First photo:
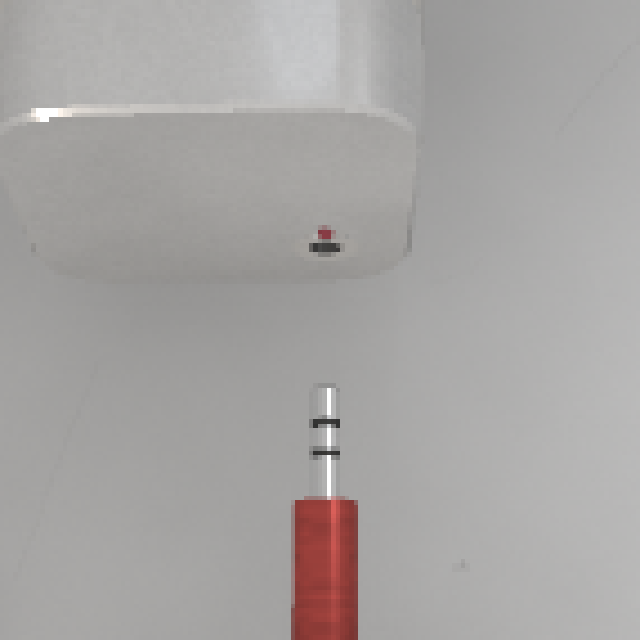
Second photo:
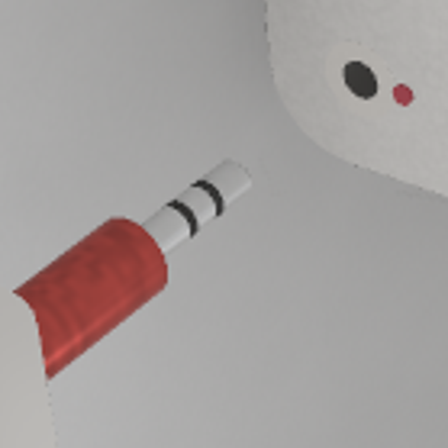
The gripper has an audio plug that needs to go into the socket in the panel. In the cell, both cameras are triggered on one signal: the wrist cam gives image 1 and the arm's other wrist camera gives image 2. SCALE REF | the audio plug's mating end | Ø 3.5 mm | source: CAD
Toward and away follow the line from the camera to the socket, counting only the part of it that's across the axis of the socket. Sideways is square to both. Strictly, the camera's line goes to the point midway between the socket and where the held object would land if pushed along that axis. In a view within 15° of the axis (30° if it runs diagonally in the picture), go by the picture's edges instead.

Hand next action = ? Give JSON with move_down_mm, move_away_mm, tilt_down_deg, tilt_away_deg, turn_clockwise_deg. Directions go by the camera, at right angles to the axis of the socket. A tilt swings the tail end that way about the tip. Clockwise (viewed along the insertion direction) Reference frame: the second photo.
{"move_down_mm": 0.0, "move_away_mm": 0.0, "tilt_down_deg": 0, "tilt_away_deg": 0, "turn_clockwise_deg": 0}
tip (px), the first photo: [325, 387]
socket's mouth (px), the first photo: [325, 247]
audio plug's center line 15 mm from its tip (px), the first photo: [325, 513]
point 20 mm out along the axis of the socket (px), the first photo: [325, 407]
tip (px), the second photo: [238, 174]
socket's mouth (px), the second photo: [360, 79]
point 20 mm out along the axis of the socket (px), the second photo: [221, 188]
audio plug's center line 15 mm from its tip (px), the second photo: [125, 262]
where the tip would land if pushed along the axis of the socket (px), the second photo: [360, 79]
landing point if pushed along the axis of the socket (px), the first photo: [325, 247]
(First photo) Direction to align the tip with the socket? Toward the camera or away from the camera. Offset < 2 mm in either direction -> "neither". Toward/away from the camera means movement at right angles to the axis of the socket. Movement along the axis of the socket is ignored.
neither
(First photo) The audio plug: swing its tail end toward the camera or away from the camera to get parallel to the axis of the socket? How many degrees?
0°
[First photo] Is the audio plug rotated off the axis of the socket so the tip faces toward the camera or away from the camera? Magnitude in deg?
0°
